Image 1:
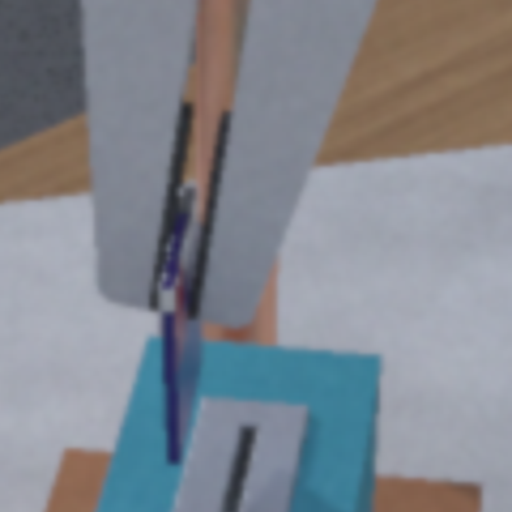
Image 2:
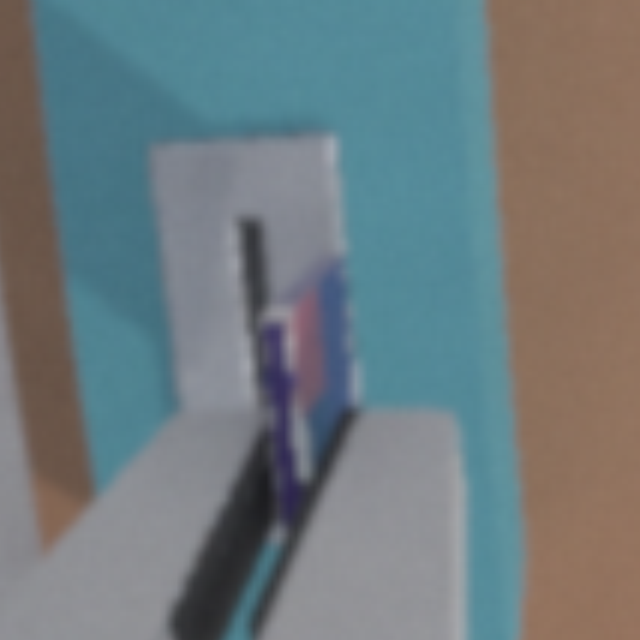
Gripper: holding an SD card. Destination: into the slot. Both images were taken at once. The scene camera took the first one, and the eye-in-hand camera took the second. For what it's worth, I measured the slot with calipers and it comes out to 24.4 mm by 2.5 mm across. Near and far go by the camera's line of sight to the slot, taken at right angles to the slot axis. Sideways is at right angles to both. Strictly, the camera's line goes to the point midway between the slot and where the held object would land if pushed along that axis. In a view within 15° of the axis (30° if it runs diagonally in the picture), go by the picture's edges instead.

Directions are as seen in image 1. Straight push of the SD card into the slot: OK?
Not yet. Swing the SD card's tail end 8.8° farther from the camera, pivoting on its leading end. Move the SD card 8 mm right and 2 mm closer to the camera. Then guide it straight in.
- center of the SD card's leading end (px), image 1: [185, 410]
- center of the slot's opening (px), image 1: [240, 469]
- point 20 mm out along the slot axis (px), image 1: [242, 354]
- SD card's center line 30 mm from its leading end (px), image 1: [179, 248]
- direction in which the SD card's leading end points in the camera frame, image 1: [0.00, 0.64, 0.77]
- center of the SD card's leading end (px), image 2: [342, 391]
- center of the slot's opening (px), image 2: [260, 349]
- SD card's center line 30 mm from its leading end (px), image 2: [293, 474]
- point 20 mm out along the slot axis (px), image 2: [224, 431]
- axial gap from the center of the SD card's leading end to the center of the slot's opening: 9 mm
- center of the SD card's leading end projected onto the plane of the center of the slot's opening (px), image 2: [353, 357]
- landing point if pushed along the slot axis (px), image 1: [185, 459]
